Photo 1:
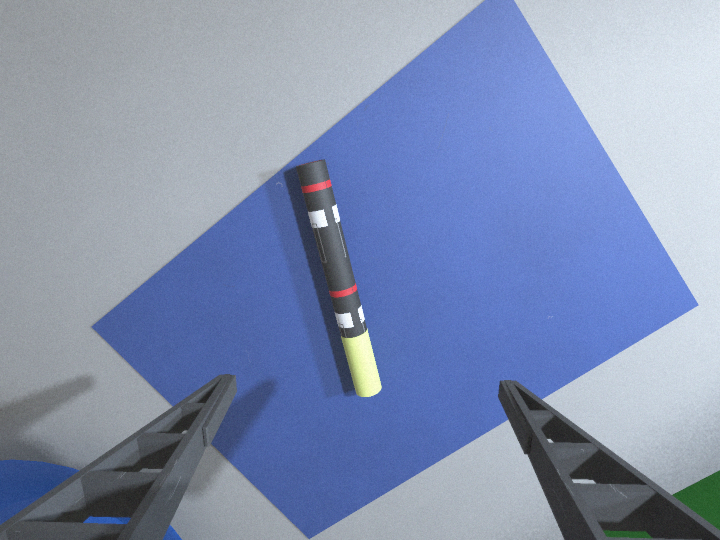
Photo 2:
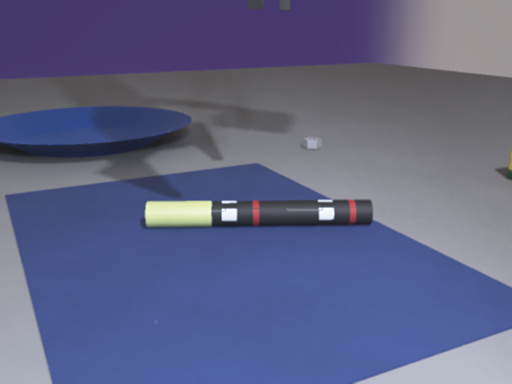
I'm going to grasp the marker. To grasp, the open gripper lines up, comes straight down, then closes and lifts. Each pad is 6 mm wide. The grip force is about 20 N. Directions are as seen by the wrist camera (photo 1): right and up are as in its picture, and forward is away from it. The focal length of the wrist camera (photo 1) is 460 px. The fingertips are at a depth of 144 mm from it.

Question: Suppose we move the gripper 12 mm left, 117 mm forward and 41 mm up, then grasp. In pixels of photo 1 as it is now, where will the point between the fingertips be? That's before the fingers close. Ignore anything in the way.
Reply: (342, 261)

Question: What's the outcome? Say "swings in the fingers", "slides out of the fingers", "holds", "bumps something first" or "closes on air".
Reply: holds

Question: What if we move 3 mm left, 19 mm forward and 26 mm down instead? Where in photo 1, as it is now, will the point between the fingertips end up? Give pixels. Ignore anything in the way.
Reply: (357, 444)

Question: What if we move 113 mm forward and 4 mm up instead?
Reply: (363, 327)
